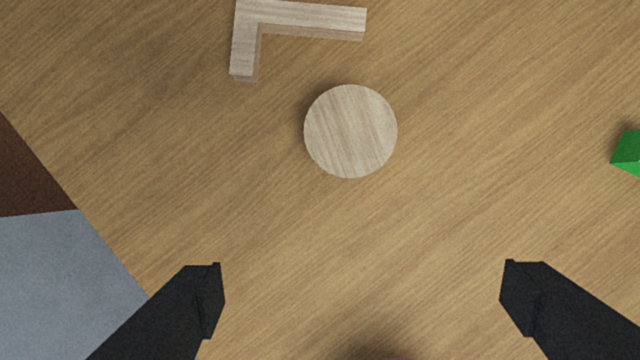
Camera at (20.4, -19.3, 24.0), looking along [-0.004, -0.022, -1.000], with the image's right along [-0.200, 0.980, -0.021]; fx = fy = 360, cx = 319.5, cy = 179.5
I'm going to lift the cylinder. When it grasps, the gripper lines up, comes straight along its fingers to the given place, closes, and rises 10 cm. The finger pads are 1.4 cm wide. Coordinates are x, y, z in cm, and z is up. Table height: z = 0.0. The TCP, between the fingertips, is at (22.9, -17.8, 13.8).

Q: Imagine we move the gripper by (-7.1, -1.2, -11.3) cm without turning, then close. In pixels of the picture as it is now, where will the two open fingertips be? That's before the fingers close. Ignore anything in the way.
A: (283, 110) and (413, 107)

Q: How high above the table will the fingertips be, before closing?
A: 2.5 cm

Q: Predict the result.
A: It's held firmly, and lifts cleanly.

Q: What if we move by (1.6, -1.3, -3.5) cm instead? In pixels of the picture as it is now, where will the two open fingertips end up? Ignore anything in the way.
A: (208, 290) and (413, 288)

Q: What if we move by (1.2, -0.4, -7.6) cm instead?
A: (255, 262) and (414, 260)
